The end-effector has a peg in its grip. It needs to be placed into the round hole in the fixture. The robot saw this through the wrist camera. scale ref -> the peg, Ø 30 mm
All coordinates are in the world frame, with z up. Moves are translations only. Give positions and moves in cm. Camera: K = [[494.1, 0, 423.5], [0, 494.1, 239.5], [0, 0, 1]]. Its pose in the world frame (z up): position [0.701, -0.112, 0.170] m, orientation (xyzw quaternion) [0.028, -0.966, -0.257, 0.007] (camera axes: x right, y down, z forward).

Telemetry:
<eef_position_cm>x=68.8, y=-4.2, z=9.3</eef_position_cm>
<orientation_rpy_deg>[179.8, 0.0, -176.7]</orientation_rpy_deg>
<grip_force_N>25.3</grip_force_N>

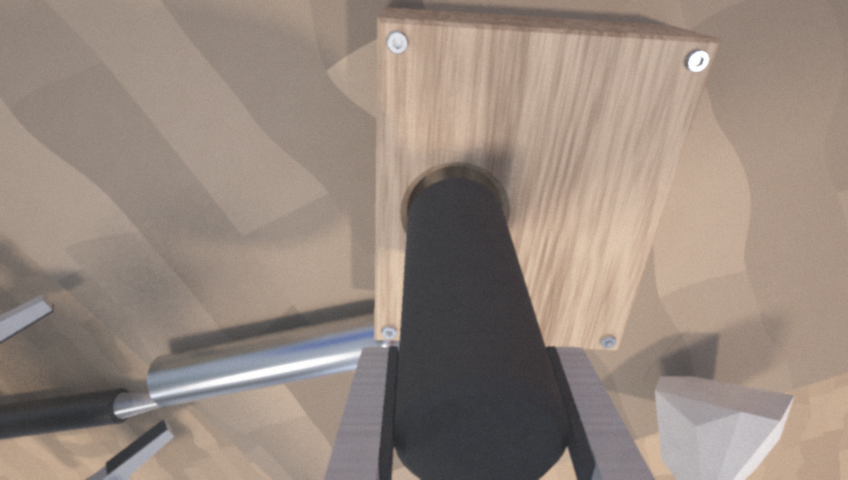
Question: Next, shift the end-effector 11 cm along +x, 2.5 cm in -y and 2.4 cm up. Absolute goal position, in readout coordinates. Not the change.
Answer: x=79.8, y=-6.7, z=11.7

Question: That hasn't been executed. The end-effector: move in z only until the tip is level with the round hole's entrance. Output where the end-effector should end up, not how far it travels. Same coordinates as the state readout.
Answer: x=68.8, y=-4.2, z=9.2
